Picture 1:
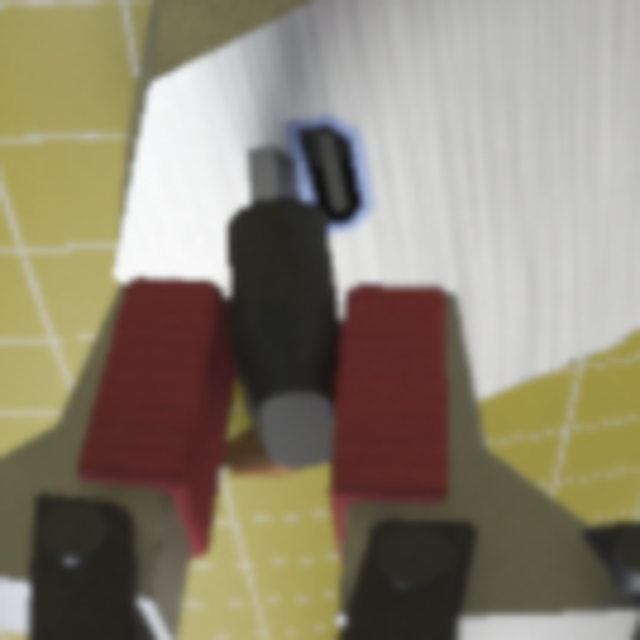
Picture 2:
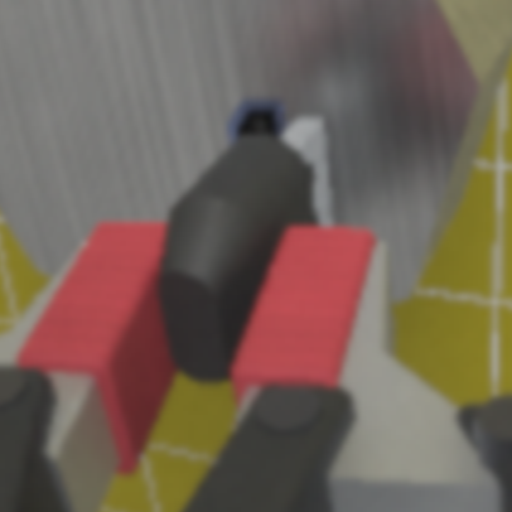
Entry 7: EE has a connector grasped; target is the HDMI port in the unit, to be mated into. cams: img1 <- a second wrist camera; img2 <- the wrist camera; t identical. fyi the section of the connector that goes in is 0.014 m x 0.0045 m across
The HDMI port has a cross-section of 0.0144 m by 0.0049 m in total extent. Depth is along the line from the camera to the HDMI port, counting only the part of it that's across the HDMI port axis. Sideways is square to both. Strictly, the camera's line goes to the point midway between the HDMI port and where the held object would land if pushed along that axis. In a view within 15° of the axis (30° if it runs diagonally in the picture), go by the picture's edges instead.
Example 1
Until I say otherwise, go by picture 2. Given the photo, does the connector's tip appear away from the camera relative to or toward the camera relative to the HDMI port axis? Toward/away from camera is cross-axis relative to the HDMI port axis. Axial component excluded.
Toward
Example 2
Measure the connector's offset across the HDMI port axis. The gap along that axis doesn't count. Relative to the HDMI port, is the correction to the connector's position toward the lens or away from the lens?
Away from the lens
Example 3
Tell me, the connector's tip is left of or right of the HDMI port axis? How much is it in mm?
Right, 4.1 mm
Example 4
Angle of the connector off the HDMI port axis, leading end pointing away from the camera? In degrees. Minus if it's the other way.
0
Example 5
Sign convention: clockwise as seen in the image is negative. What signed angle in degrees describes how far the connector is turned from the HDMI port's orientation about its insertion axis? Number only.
-5
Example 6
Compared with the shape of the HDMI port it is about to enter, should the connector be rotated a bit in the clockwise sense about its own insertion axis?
No
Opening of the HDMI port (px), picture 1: [333, 177]
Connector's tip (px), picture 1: [276, 196]
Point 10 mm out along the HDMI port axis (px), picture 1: [344, 253]
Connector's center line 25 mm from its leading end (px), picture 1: [296, 408]
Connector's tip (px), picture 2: [309, 177]
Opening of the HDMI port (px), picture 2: [265, 170]
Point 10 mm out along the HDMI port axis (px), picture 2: [225, 216]
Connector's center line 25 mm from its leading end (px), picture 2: [204, 313]
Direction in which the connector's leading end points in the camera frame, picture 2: [0.21, -0.49, 0.85]
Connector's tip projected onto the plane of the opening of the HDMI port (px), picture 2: [314, 171]
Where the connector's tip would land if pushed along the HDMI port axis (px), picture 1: [275, 186]
